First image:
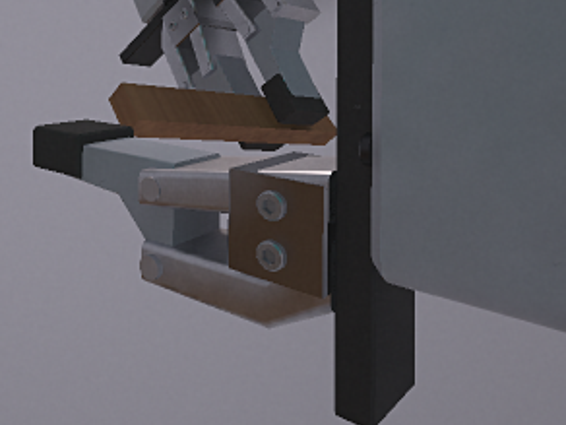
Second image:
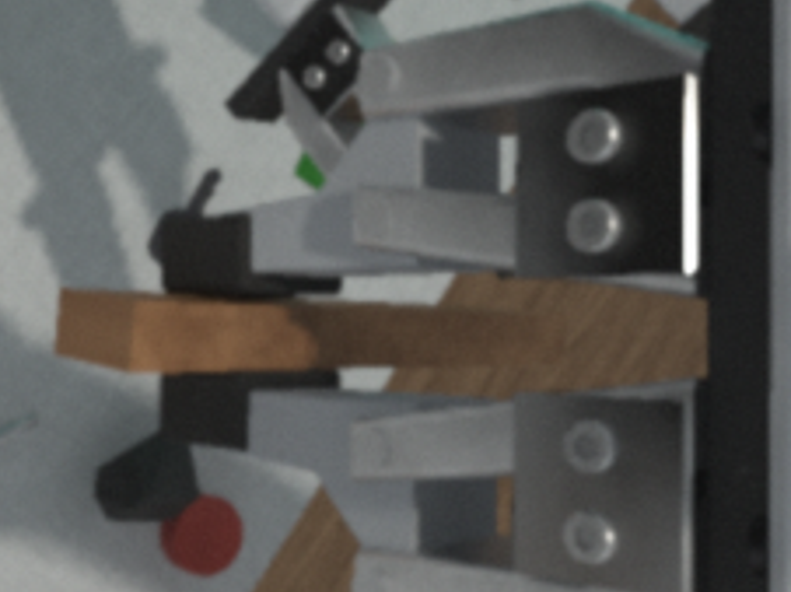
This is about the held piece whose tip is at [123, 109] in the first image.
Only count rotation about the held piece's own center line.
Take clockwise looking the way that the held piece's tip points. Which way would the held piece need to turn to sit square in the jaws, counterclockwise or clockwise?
counterclockwise
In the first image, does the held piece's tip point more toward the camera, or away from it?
toward
